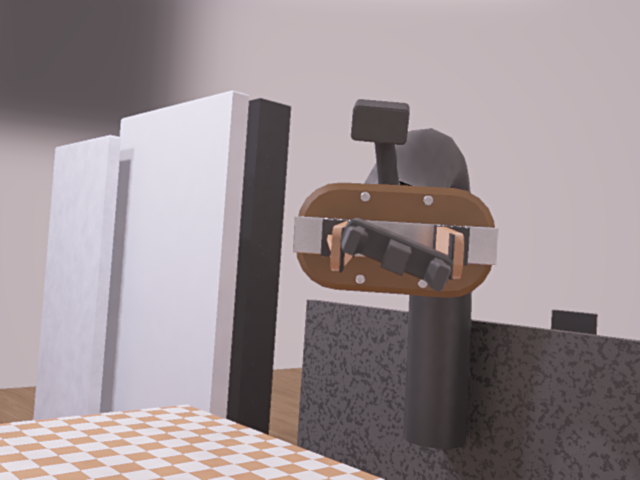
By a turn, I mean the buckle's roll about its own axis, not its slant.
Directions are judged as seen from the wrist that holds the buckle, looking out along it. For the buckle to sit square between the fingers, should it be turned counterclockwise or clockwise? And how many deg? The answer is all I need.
19 degrees clockwise
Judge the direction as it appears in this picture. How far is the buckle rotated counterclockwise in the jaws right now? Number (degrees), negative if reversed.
-19
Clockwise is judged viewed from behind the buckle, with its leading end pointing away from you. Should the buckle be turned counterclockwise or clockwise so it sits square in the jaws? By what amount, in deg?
19 degrees clockwise
